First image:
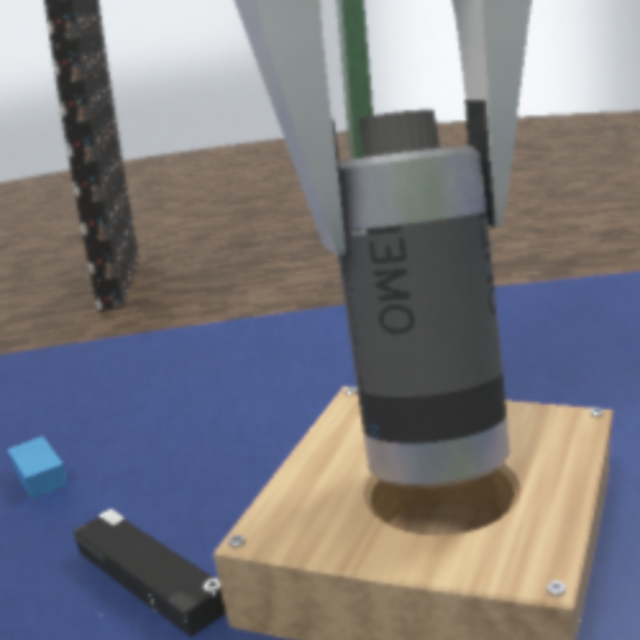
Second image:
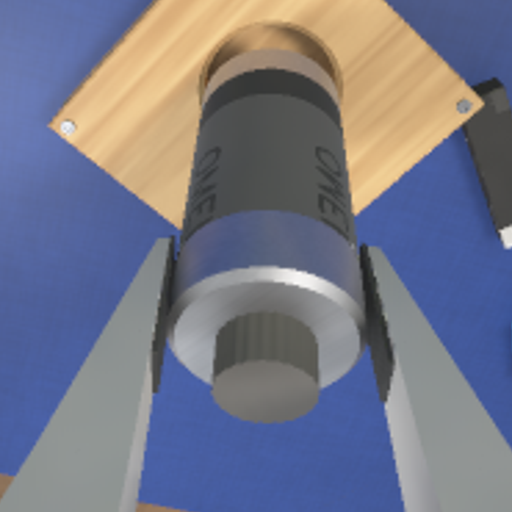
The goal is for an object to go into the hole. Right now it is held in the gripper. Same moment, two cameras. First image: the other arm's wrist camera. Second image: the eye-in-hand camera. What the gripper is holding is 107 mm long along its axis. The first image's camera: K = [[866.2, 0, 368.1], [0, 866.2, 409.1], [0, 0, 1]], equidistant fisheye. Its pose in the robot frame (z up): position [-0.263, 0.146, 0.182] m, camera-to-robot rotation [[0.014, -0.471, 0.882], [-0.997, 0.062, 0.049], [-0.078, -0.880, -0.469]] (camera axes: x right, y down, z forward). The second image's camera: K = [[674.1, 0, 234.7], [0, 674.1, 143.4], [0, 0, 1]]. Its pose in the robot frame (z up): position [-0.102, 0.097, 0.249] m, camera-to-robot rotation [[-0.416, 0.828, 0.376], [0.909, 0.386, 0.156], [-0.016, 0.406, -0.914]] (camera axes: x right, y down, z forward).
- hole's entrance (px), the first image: (442, 488)
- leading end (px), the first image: (439, 463)
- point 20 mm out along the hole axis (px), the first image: (439, 433)
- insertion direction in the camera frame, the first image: [0.08, 0.88, 0.47]
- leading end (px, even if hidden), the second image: (270, 105)
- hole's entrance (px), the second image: (270, 92)
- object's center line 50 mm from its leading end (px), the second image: (268, 206)
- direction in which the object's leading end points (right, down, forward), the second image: [0.05, -0.60, 0.80]
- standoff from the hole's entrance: 8.6 mm
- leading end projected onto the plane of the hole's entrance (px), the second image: (269, 96)
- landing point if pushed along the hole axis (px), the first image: (440, 486)
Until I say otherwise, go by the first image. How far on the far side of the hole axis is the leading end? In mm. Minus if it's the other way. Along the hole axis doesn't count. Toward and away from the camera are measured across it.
+1.4
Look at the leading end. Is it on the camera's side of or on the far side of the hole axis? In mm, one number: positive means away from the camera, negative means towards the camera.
+1.4
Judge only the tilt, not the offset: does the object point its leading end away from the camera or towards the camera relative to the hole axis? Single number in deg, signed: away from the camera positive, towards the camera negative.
-12
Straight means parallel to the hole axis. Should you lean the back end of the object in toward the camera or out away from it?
toward
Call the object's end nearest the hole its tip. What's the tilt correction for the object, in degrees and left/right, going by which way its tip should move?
4° left
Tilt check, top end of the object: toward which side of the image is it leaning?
Left
